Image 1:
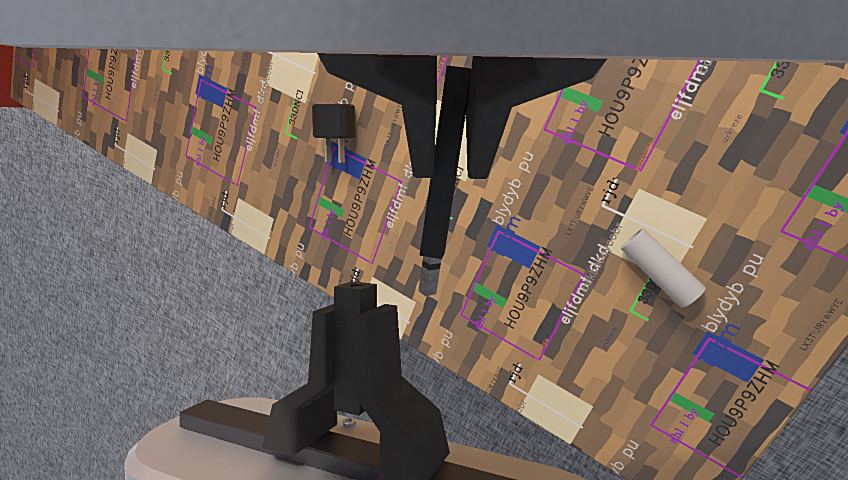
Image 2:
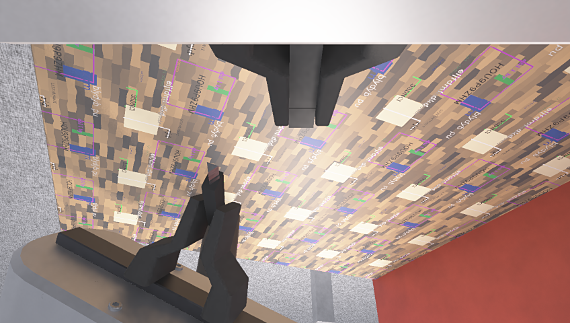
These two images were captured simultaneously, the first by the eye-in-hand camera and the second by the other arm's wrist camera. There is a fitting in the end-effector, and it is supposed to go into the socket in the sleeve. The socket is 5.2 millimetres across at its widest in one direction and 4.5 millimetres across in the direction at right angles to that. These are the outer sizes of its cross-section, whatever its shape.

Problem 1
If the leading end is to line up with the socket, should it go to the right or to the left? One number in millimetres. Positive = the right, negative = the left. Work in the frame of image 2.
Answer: 32.3

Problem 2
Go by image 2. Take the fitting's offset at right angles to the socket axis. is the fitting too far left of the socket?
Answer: yes

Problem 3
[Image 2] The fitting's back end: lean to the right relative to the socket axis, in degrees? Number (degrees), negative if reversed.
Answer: -7.2

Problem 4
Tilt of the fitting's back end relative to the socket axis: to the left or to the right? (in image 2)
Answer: Left

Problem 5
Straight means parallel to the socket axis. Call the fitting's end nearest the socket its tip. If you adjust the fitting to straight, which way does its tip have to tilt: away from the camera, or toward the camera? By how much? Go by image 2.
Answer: Away from the camera, 1.9 degrees

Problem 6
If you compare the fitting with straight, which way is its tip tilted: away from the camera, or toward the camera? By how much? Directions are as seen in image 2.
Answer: Toward the camera, 1.9 degrees

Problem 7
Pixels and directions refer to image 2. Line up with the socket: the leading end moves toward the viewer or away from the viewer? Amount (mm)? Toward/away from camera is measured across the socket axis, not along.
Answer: Away, 13.3 mm

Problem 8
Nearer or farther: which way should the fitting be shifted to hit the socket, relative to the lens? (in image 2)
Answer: Farther

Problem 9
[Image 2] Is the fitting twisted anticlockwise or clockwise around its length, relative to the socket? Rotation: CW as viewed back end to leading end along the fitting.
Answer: Anticlockwise

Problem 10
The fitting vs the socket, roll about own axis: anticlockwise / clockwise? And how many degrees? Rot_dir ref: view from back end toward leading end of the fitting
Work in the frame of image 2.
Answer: Anticlockwise, 18.1°
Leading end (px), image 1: (426, 294)
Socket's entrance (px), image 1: (355, 285)
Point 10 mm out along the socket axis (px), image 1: (356, 250)
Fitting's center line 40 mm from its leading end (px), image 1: (452, 116)
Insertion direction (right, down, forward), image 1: [-0.02, 0.99, 0.11]
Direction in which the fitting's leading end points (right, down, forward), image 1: [-0.14, 0.98, 0.15]
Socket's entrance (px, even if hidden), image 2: (300, 116)
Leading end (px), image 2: (211, 166)
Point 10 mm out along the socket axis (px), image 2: (299, 133)
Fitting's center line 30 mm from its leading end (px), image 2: (215, 202)
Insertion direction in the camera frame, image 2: [0.00, -0.51, -0.86]
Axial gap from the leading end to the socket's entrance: 4.0 mm
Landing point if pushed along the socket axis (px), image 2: (208, 160)
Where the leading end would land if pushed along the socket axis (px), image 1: (426, 311)
